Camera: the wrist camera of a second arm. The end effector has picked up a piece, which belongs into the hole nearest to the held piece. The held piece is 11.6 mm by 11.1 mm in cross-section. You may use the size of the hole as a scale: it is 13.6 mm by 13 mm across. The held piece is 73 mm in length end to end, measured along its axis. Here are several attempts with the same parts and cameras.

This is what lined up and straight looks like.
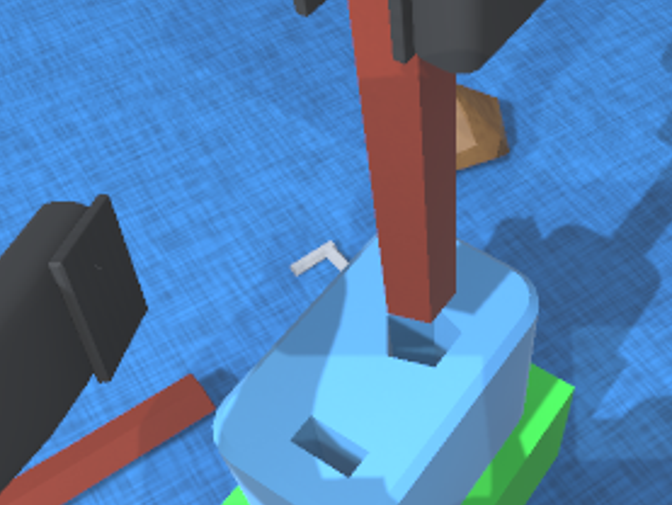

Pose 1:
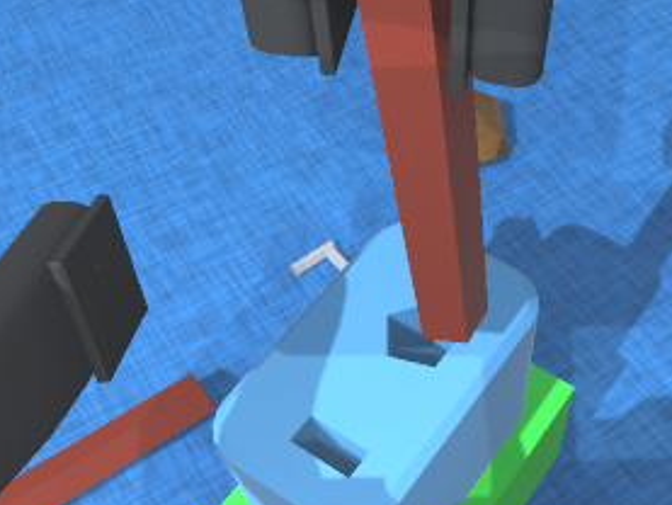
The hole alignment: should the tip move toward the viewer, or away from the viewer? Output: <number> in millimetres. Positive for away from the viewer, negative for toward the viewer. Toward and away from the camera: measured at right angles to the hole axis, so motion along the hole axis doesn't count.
3
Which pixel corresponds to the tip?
x=451, y=316
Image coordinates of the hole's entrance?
x=421, y=334
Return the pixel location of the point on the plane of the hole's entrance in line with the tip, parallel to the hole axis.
x=451, y=349
